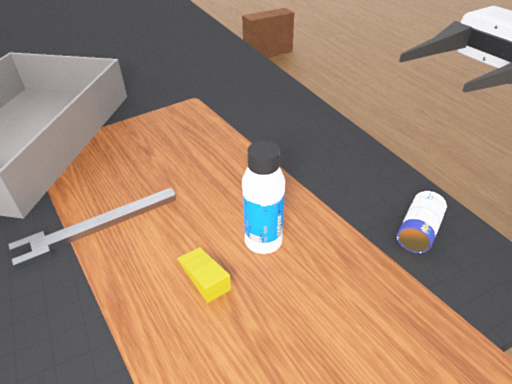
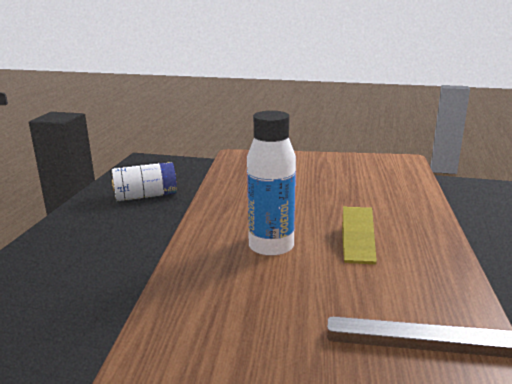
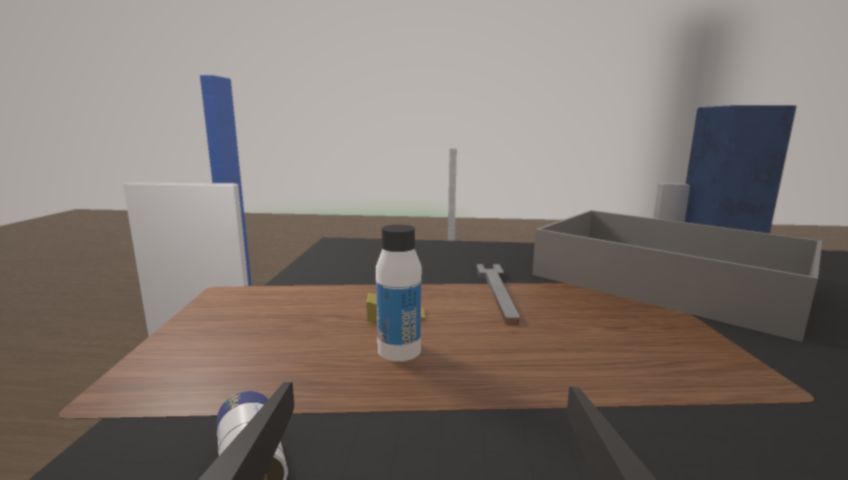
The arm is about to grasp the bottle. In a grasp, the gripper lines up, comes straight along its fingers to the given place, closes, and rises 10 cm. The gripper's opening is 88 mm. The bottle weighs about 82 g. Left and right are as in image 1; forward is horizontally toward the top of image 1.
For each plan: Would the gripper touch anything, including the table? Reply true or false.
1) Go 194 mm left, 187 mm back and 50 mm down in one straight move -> true
